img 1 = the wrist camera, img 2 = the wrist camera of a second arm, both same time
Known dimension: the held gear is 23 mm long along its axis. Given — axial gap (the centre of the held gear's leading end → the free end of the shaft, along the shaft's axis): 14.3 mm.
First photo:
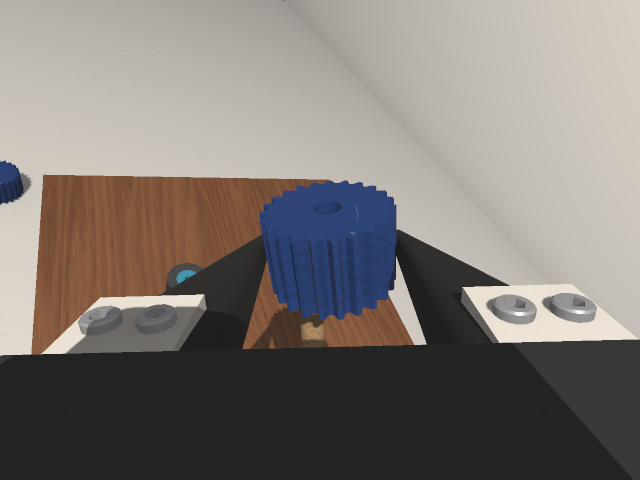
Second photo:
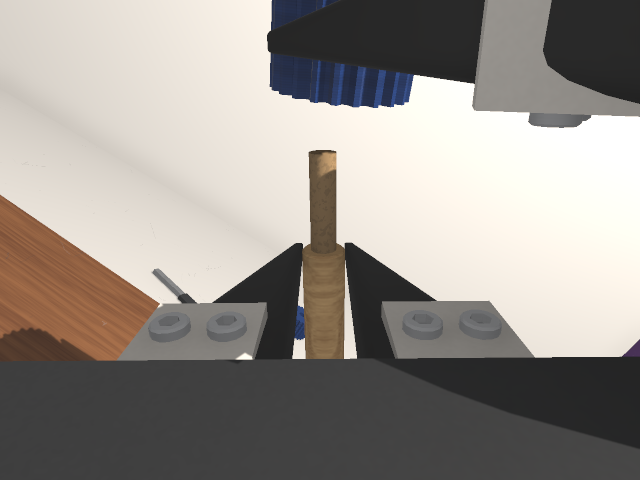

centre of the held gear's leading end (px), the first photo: [333, 278]
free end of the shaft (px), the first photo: [312, 320]
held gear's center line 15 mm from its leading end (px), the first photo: [329, 233]
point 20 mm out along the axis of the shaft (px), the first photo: [308, 260]
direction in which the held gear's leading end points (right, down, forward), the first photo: [0.09, 0.85, 0.51]
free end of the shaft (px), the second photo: [322, 152]
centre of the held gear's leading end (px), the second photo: [339, 91]
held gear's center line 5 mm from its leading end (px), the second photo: [341, 70]
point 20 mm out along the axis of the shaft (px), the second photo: [321, 67]
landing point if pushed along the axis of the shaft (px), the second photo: [339, 148]
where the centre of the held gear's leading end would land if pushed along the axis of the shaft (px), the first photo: [334, 320]

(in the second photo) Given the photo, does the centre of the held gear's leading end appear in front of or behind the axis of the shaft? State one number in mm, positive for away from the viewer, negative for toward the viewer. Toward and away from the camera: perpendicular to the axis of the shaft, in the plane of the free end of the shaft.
+5.3

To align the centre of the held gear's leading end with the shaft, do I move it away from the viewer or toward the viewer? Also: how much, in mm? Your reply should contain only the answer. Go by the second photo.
5.3 mm toward

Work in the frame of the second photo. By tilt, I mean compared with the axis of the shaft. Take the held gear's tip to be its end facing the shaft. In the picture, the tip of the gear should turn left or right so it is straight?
right

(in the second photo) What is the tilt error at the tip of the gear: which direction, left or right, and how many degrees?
Left, 6°

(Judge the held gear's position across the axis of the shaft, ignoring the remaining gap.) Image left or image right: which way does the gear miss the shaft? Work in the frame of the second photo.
Image right

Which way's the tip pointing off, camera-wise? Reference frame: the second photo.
Away from the camera.

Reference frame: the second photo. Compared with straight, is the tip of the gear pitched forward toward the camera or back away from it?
The tip is pitched back away from the camera.

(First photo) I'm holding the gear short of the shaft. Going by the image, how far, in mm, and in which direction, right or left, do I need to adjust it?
6.9 mm, left

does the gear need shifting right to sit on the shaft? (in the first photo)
no
